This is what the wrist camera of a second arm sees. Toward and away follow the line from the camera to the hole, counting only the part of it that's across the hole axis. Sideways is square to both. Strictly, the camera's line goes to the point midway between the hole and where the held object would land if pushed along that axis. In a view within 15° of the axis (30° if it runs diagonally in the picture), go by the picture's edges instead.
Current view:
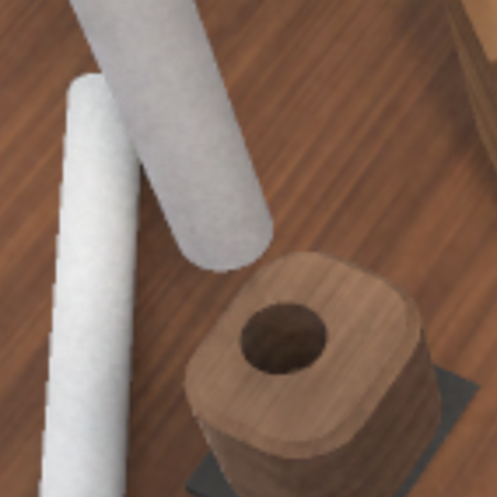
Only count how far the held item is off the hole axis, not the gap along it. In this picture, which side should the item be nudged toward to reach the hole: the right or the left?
It should be nudged toward the right.
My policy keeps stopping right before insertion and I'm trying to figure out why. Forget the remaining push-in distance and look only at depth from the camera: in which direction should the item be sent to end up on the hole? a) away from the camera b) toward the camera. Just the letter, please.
a
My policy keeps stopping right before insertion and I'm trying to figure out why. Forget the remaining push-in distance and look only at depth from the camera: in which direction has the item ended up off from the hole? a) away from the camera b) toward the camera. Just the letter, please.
b
